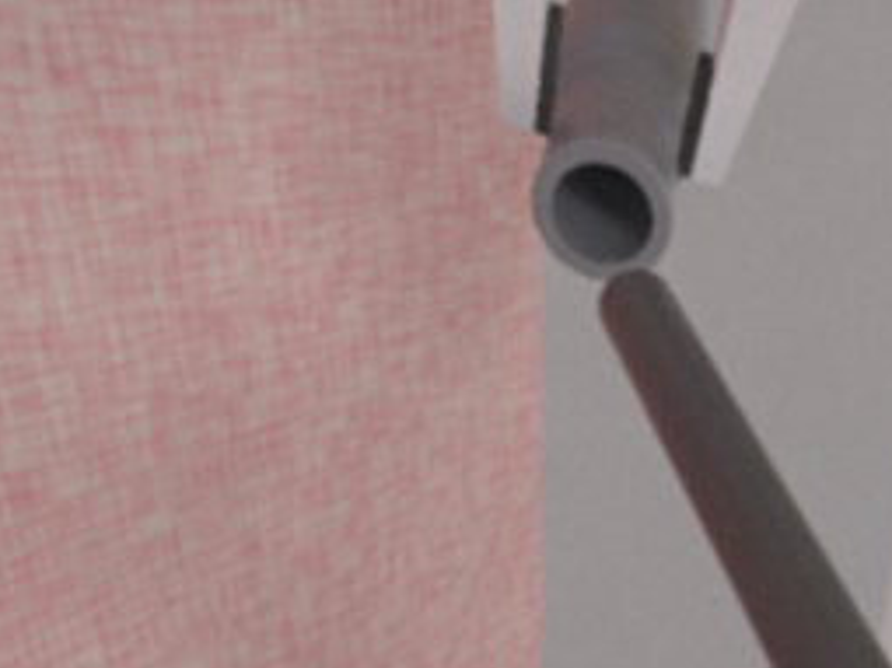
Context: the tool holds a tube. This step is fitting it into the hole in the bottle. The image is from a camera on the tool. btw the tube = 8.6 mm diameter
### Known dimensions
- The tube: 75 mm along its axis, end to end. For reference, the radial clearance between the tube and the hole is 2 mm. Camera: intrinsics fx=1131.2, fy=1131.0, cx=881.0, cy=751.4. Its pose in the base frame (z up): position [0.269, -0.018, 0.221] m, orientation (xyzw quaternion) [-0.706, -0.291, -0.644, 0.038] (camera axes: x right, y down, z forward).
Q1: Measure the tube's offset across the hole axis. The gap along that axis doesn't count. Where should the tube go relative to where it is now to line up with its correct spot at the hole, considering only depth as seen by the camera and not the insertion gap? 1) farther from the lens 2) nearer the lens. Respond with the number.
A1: 1
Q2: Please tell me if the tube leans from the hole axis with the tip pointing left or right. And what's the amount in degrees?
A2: 18° left
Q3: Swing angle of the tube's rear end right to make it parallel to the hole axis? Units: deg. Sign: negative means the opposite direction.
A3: -18
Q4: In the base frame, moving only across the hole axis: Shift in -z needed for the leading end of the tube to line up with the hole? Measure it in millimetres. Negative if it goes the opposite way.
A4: 5.1
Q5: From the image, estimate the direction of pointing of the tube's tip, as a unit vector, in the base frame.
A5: [0.20, 0.70, -0.69]
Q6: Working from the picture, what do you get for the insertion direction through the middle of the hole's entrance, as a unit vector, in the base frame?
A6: [0.26, 0.86, -0.43]
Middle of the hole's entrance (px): [602, 214]
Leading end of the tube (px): [636, 307]
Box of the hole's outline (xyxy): [550, 161, 653, 264]
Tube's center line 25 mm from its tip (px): [703, 430]
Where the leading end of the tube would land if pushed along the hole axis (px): [648, 212]
